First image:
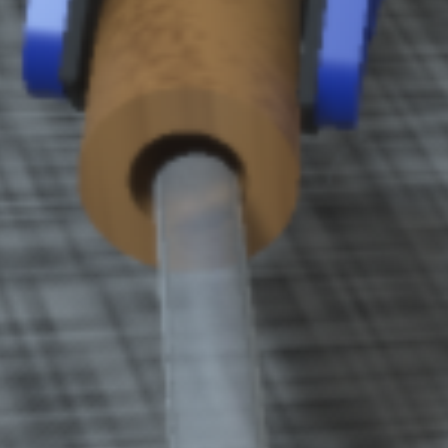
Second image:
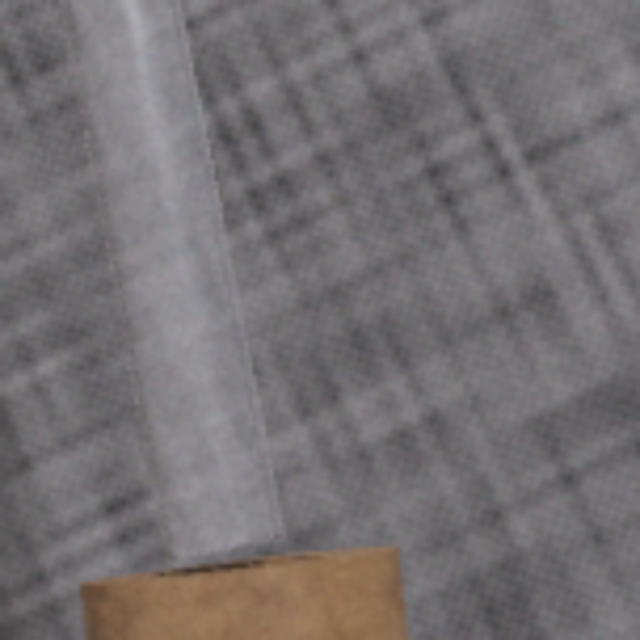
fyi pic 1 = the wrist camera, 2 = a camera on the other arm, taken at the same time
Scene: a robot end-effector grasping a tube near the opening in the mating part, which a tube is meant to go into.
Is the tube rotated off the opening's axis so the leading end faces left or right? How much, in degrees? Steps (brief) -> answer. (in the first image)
Leading end at [196, 190]
20 mm back along its center line: [209, 338]
If it were straight, that would be at [185, 339]
The difference has a component of 23.2 px right
At about 13.3 px/mm, that's 23.2 / 13.3 = 1.7 mm
Its tail end leans asin(1.7 / 20) = 5° that way, so its leading end points left
So: left, 5°
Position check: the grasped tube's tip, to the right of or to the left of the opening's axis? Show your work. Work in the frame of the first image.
Leading end at [196, 190], opening at [188, 182]
Gap along the axis ≈ 1.1 mm
Pushed straight in, it lands at [196, 183]
Its miss has a component of 8.7 px right
Scale that way ≈ 12.21 px/mm
Offset = 8.7 / 12.21 = 0.7 mm
So: right
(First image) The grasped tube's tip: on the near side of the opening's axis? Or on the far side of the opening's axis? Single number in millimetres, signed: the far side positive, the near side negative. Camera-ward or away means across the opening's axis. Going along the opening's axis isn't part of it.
0.0
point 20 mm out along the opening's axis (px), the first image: [177, 329]
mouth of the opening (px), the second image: [239, 565]
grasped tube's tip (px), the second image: [225, 547]
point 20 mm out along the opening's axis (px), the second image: [203, 217]
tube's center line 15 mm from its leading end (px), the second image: [175, 289]
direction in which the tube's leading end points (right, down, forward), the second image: [0.20, 0.97, -0.15]
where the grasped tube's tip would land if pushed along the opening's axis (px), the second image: [227, 566]
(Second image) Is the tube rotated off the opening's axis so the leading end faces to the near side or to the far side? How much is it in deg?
0°
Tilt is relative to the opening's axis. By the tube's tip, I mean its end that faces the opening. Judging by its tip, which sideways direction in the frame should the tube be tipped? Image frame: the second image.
Left
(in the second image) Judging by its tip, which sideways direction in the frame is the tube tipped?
Right
